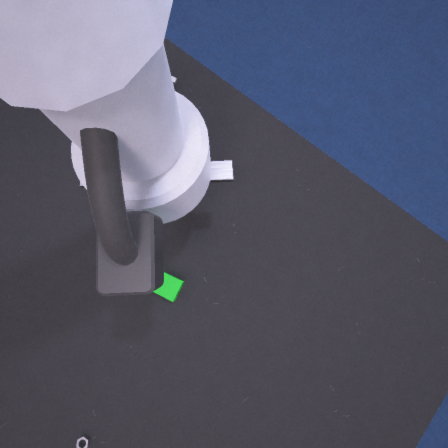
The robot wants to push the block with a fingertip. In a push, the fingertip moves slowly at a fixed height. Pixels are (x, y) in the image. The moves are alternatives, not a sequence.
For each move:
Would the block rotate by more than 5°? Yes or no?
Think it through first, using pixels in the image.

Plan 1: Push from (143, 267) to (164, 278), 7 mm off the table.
Center of mass: (168, 286)
Looking along the push, its line passes 5 mm left of the center of mass.
Pushing on the left turns it clockwise.
Answer: Yes

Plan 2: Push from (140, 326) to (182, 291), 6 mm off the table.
Center of mass: (168, 286)
Looking along the push, its line passes 12 mm right of the center of mass.
Pushing on the right turns it counterclockwise.
Answer: Yes

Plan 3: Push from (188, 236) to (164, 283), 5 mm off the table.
Center of mass: (168, 286)
Looking along the push, its line passes 6 mm right of the center of mass.
Pushing on the right turns it counterclockwise.
Answer: Yes
